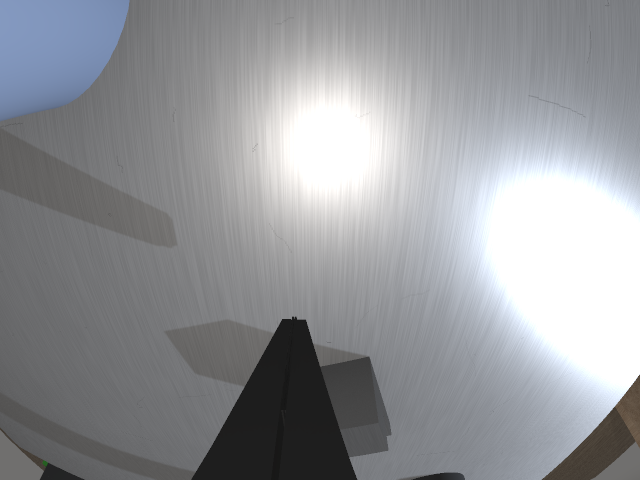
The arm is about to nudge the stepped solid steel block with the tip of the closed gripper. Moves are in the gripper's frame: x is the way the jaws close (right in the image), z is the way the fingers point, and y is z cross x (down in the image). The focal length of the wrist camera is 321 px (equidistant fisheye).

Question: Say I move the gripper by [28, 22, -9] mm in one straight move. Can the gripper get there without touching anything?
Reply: Yes

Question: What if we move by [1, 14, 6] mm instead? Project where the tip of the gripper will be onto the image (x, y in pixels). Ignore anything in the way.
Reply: [300, 348]

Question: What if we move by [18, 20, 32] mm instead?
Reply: [340, 317]

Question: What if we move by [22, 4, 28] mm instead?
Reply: [350, 296]

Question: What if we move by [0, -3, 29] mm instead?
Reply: [300, 280]

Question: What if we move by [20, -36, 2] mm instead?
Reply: [356, 240]

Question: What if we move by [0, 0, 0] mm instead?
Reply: [295, 331]

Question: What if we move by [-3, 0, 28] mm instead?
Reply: [292, 288]
